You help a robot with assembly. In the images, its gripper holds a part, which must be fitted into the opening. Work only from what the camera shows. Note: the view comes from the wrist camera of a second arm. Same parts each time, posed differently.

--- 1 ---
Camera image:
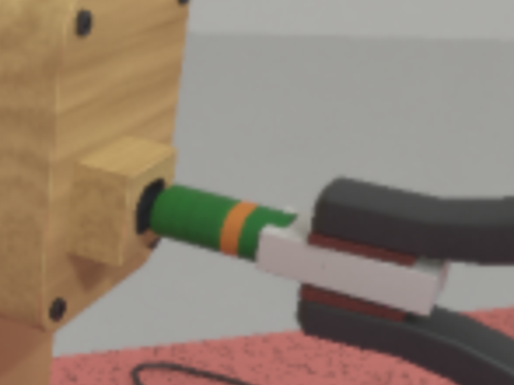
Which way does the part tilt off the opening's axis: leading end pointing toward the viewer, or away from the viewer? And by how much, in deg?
0°
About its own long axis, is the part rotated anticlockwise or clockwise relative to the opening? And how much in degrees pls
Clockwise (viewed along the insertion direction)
0°
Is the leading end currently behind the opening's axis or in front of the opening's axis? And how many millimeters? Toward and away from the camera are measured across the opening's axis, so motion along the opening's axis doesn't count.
In front, 0.1 mm
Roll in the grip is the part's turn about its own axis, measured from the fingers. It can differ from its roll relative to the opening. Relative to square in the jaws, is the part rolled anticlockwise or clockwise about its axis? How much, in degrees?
Clockwise, 5°
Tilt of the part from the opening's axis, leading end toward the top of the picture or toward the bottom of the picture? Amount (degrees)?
0°

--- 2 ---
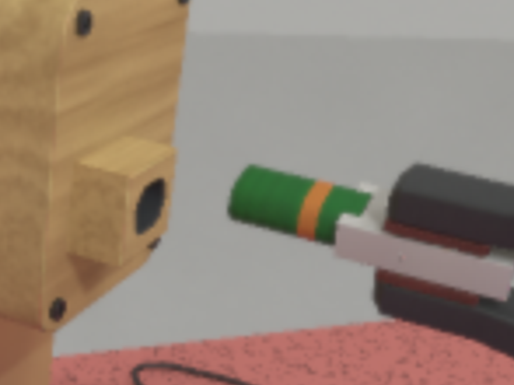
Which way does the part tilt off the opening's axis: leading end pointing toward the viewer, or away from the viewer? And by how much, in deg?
0°
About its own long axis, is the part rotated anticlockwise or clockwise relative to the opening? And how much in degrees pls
Anticlockwise, 14°
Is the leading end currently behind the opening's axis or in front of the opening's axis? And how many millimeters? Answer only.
Behind, 7.3 mm
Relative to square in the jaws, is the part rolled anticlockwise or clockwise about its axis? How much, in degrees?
Anticlockwise, 3°
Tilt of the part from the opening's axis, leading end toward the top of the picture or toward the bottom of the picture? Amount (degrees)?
0°

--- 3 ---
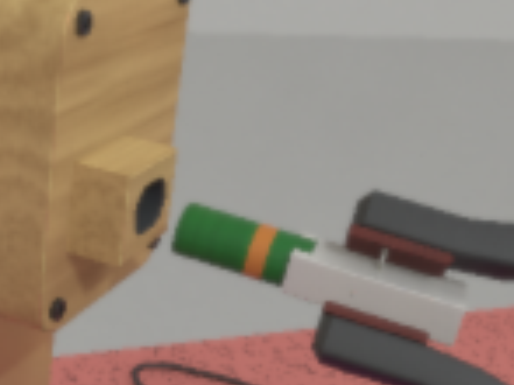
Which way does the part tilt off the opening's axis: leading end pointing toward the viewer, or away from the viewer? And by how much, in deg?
Toward, 10°
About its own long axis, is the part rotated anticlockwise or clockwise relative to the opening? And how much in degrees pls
Clockwise, 5°
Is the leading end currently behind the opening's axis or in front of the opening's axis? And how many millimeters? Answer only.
In front, 1.5 mm
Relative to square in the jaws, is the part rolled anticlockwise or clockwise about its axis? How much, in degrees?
Anticlockwise, 31°
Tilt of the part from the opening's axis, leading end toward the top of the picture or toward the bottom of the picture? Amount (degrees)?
Up, 3°

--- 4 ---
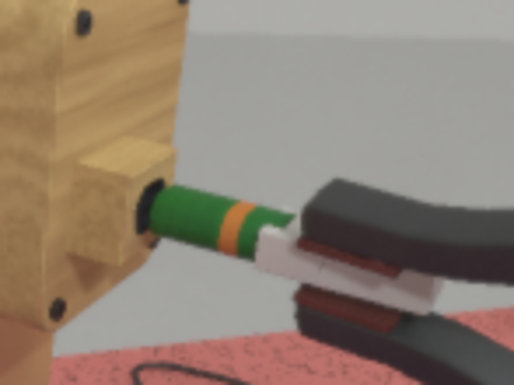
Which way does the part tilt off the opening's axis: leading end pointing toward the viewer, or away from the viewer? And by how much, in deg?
0°
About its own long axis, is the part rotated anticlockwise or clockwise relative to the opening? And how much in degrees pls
0°
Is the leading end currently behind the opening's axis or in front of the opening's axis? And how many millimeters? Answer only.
Behind, 0.1 mm
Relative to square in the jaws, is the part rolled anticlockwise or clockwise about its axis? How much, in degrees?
Clockwise, 15°
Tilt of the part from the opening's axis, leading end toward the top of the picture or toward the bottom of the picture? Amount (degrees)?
0°

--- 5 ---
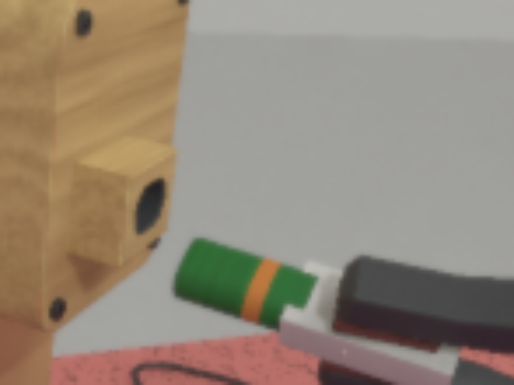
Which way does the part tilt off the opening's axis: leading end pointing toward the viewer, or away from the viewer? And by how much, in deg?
Toward, 4°
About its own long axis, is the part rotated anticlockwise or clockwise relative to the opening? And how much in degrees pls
Anticlockwise, 25°
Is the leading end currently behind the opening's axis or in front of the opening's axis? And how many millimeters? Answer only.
Behind, 2.4 mm
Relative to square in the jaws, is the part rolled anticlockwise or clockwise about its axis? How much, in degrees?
Anticlockwise, 3°
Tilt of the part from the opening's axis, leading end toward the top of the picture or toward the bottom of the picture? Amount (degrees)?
Up, 3°
